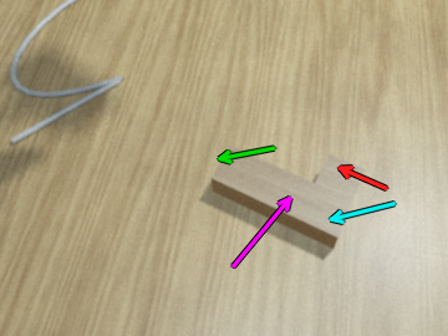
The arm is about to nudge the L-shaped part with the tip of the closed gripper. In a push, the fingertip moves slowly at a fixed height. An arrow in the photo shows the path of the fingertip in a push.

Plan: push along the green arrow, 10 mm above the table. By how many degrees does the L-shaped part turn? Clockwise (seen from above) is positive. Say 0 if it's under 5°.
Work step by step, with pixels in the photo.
The push goes from (273, 148) to (219, 158).
In the photo, it goes mostly left.
The center of mass is at (293, 193).
The push's line passes above the center of mass.
Pushing left, above the center of mass, turns it counterclockwise.
Answer: -12
